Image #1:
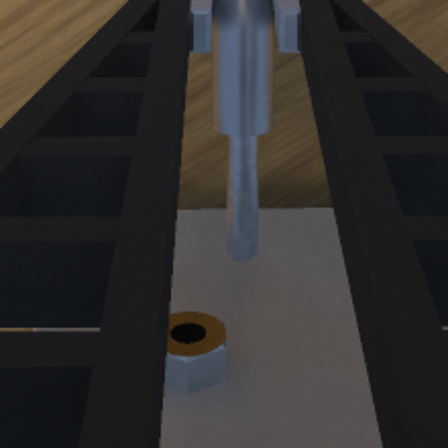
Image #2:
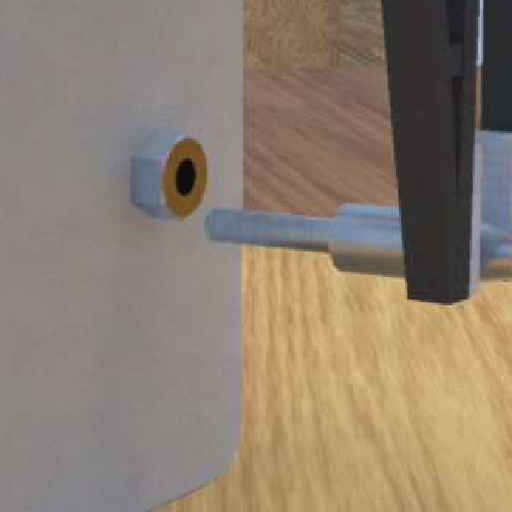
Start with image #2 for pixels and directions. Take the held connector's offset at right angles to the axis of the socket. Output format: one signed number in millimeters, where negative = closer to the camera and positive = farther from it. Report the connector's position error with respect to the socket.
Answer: -6.1
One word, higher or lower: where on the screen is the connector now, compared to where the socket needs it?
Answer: lower
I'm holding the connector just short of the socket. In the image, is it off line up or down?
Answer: down
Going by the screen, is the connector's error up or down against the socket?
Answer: The error is down on the screen.
